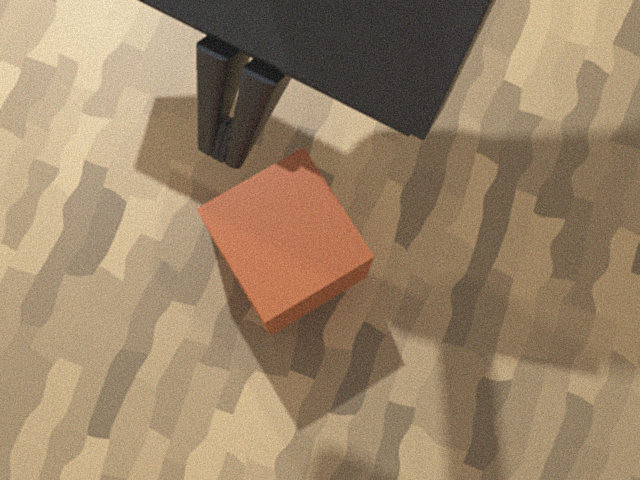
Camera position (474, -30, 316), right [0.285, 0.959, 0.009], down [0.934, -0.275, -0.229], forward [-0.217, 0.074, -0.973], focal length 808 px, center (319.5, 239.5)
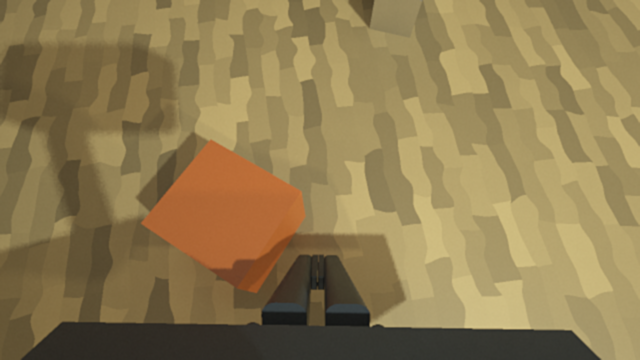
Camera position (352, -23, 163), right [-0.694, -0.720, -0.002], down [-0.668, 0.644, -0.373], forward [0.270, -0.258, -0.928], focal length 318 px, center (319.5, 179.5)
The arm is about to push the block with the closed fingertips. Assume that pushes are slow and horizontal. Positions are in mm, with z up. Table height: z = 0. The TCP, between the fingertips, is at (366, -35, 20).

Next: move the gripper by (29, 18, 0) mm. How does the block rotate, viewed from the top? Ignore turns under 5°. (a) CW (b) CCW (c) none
a
